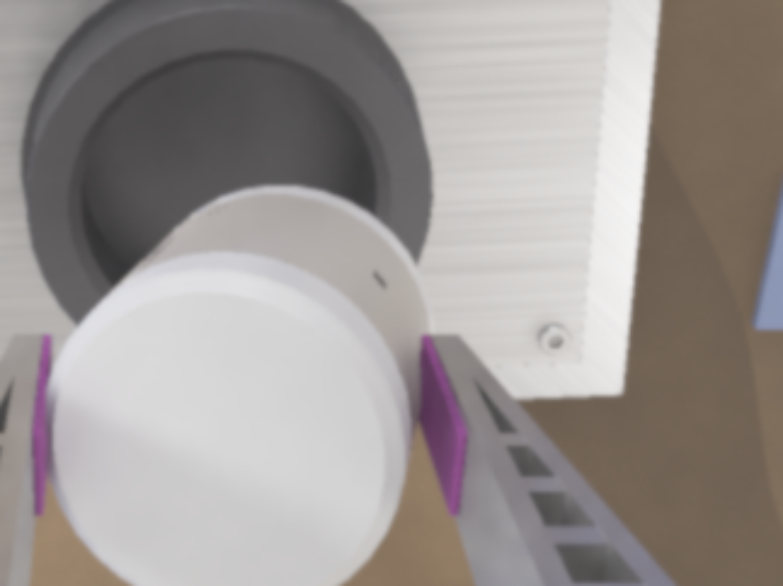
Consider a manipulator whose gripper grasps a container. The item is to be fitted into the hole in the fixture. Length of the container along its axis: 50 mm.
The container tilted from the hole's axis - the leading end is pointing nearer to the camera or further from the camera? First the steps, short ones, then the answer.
Leading end at (286, 326)
30 mm back along its center line: (247, 395)
If it were straight, that would be at (310, 429)
The difference has a component of 40.6 px nearer to the camera
At about 7.06 px/mm, that's 40.6 / 7.06 = 5.8 mm
Its tail end leans asin(5.8 / 30) = 11° that way, so its leading end points further from the camera
So: further
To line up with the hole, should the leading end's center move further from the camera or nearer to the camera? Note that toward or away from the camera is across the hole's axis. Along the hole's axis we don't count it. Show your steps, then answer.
Leading end at (286, 326), hole at (229, 207)
Gap along the axis ≈ 32.3 mm
Pushed straight in, it lands at (266, 241)
Its miss has a component of 41.0 px further from the camera
Scale that way ≈ 5.74 px/mm
Offset = 41.0 / 5.74 = 7.1 mm
So: nearer
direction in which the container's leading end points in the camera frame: [0.26, -0.26, 0.93]
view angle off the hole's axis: 21 degrees
